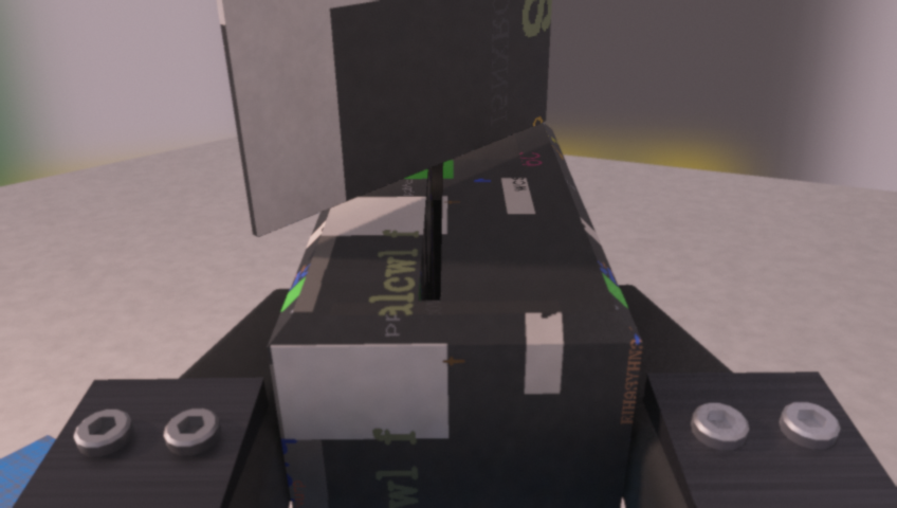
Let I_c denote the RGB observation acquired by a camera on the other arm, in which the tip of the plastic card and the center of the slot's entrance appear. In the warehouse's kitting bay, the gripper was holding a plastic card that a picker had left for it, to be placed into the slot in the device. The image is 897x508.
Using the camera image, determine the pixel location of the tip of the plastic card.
[426, 168]

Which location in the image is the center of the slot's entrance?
[434, 190]

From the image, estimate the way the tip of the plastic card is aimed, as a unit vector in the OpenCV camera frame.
[0.01, 0.89, 0.46]

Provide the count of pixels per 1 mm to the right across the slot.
7.7

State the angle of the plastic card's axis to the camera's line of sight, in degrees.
70

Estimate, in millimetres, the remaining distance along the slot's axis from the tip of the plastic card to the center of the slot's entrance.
2.0 mm

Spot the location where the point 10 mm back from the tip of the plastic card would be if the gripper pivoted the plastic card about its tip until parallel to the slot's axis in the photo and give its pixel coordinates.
[424, 93]

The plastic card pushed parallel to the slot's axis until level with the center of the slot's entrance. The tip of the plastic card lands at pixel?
[427, 182]

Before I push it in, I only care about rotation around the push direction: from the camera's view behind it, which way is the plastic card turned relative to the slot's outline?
Clockwise

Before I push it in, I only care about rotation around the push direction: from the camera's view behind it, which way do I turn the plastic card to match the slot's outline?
Counterclockwise

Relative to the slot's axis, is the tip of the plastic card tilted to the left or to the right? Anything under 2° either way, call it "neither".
neither

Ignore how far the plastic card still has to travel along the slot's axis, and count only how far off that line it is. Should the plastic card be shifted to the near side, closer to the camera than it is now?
Yes
